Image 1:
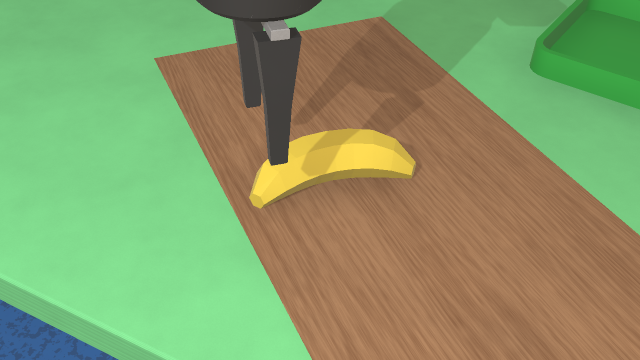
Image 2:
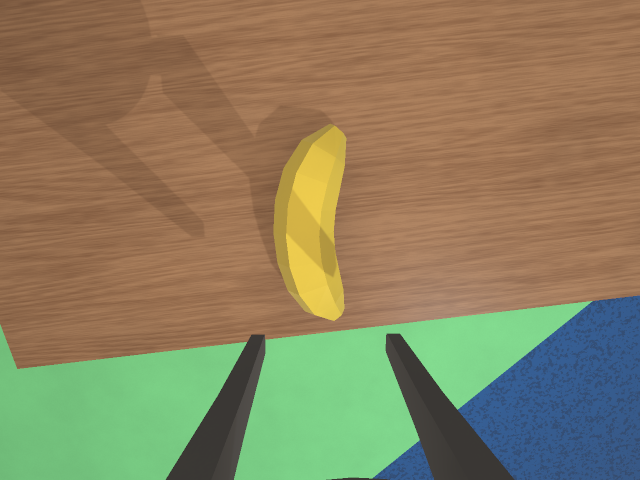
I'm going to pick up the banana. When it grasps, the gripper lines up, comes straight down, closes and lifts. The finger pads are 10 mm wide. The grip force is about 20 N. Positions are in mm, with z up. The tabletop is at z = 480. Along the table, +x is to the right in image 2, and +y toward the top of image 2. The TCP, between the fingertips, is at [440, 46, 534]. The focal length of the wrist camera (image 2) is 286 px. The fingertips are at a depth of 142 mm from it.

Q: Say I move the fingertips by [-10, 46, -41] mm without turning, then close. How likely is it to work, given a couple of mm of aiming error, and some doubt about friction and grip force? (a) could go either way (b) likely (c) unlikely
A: b

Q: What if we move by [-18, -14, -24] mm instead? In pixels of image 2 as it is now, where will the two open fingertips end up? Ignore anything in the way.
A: [241, 342] and [344, 341]

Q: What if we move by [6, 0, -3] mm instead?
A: [277, 339] and [395, 338]

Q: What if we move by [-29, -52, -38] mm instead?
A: [234, 383] and [325, 382]

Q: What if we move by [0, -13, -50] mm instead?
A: [278, 318] and [366, 317]

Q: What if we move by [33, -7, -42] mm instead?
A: [328, 315] and [420, 315]

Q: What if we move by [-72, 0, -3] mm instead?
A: [121, 341] and [242, 340]
